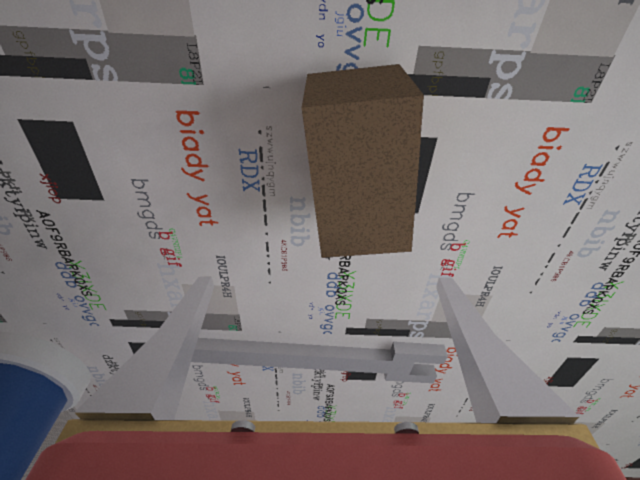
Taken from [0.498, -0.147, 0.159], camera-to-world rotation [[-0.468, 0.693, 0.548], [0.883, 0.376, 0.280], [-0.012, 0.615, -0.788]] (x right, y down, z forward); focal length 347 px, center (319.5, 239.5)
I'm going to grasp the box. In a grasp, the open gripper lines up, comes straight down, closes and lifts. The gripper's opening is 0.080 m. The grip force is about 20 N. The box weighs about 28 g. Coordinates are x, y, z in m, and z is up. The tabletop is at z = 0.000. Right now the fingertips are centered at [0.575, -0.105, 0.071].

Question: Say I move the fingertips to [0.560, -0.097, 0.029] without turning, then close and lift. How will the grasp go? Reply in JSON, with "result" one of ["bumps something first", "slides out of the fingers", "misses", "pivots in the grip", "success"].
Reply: {"result": "success"}
